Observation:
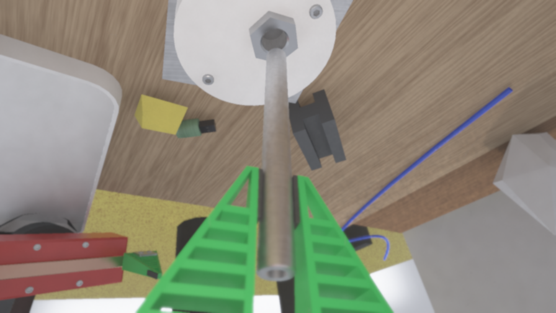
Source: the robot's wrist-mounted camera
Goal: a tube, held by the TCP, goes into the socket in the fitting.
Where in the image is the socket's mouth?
(274, 42)

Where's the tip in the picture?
(276, 57)

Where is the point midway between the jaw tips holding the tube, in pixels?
(276, 175)

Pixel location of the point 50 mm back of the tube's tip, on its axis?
(276, 127)

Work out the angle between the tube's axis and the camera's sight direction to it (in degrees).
28°

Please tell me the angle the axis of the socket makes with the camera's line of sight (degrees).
34°

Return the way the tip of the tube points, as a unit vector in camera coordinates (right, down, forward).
[0.00, -0.74, 0.68]

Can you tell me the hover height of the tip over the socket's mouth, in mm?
10 mm

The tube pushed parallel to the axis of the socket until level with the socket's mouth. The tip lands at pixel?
(273, 45)

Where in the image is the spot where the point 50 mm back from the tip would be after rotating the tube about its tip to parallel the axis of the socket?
(295, 139)

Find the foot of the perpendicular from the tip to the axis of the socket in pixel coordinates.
(277, 54)

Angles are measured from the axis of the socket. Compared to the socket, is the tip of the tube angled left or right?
Right.

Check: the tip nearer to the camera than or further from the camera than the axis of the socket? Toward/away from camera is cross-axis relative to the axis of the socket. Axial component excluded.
further

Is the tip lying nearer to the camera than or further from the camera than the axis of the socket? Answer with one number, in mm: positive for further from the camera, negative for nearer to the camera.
2

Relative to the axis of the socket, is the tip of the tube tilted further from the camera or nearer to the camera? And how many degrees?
further, 10°

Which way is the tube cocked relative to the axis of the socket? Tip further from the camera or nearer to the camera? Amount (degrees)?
further, 10°
